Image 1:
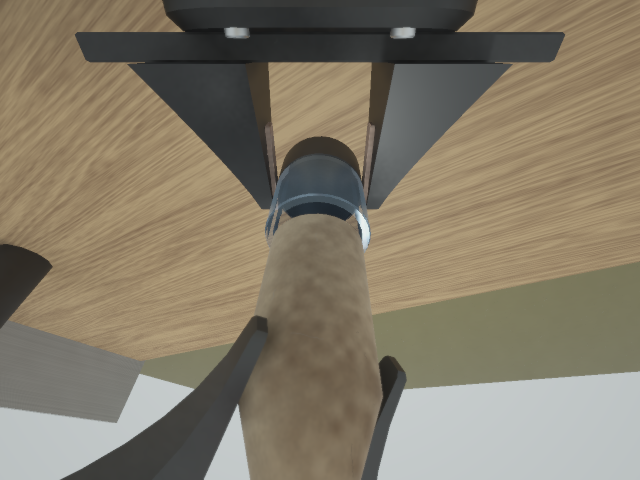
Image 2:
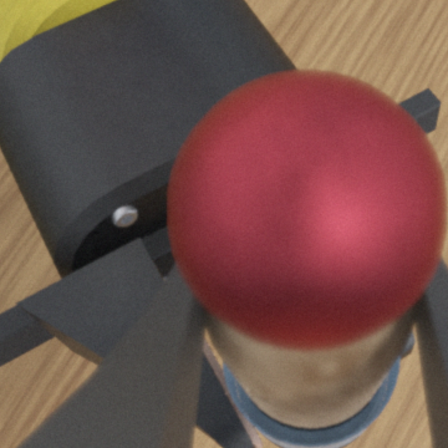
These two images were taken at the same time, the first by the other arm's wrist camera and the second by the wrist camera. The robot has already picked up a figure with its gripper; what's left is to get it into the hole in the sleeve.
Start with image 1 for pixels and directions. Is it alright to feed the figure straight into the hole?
Yes. It's lined up and straight, so push it straight in.
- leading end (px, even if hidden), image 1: x=317, y=248
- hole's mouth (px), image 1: x=317, y=239
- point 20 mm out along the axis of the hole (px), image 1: x=314, y=298
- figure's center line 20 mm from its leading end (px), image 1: x=313, y=314
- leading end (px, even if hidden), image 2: x=311, y=348
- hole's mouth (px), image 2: x=311, y=353
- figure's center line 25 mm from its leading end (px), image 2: x=310, y=313
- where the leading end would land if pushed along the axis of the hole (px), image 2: x=311, y=353
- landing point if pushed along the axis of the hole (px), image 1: x=317, y=239
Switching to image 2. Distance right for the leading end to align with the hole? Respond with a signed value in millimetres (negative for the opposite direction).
0.0
